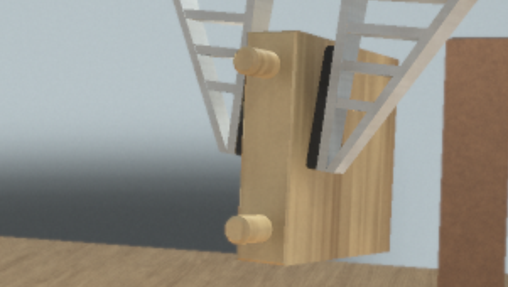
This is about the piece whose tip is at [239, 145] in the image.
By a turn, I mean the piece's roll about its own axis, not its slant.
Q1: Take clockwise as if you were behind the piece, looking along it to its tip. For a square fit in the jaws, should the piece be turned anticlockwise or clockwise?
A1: Anticlockwise
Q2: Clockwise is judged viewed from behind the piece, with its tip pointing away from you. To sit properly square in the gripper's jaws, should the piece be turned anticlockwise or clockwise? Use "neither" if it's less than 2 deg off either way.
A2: Anticlockwise
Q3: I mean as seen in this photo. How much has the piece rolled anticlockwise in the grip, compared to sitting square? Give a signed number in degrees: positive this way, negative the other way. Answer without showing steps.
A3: +7
